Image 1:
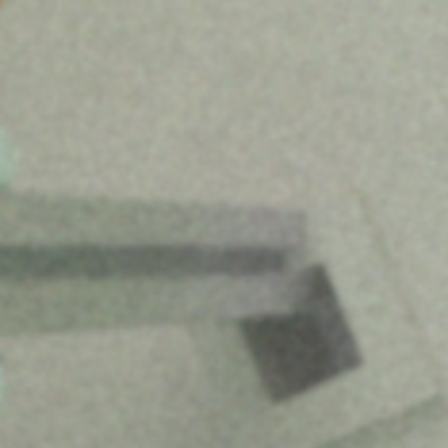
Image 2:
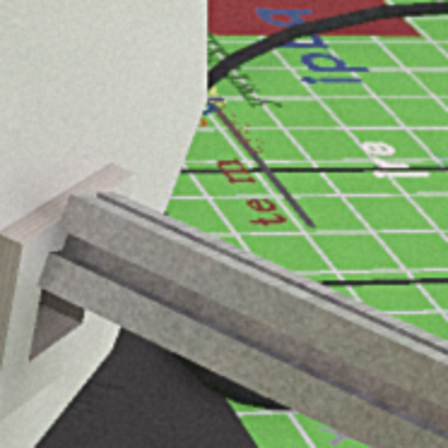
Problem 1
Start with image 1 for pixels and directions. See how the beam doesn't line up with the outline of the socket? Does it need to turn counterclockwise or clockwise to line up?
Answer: counterclockwise
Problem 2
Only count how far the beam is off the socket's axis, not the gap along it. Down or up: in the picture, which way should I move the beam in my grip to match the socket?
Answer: down
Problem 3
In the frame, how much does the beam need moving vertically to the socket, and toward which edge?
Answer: 6.9 mm, toward the bottom edge
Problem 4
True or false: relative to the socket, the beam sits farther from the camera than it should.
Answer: True
